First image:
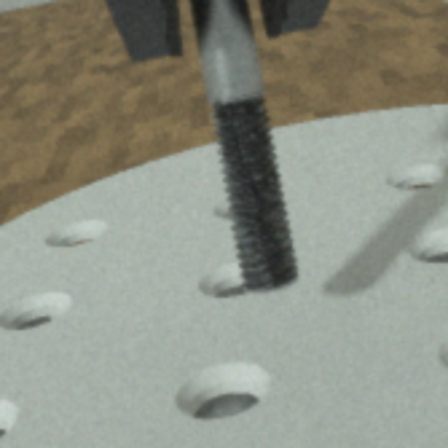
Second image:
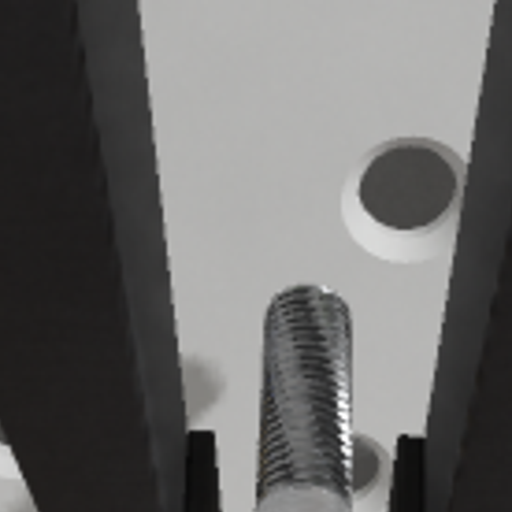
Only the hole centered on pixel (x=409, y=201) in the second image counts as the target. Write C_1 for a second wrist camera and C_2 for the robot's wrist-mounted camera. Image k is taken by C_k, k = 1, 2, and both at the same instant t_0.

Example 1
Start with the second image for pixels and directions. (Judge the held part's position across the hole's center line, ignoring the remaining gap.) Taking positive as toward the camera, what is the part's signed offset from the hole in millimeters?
-7.0 mm
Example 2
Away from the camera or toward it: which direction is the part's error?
Away from the camera.
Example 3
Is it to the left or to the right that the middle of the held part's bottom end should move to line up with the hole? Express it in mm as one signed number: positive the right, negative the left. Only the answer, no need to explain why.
12.3
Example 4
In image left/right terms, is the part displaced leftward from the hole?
Yes
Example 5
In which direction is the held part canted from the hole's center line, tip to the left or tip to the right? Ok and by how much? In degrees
Right, 2 degrees
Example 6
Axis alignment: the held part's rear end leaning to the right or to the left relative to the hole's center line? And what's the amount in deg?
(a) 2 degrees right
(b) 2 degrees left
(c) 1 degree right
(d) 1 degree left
b
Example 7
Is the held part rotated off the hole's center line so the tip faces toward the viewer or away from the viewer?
Toward
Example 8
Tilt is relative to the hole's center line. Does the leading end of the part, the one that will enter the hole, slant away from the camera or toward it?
toward
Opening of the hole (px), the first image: (222, 389)
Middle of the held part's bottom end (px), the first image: (271, 283)
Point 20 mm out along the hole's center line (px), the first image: (197, 273)
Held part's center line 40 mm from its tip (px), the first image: (227, 47)
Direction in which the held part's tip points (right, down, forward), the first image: [0.18, 0.98, 0.03]
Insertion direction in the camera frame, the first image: [0.20, 0.97, 0.17]
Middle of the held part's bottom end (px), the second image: (308, 317)
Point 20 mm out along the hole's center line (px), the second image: (420, 290)
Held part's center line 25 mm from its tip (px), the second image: (304, 472)
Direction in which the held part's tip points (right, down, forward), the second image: [0.01, -0.78, 0.63]
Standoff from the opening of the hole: 11.6 mm
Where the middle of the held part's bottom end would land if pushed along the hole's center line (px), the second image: (306, 265)
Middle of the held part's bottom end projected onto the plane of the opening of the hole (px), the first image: (284, 347)
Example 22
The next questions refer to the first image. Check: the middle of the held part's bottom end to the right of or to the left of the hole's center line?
Right
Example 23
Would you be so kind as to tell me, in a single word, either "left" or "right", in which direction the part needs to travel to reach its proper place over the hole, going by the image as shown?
left
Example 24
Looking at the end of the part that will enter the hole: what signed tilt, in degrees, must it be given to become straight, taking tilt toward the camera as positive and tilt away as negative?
-8°
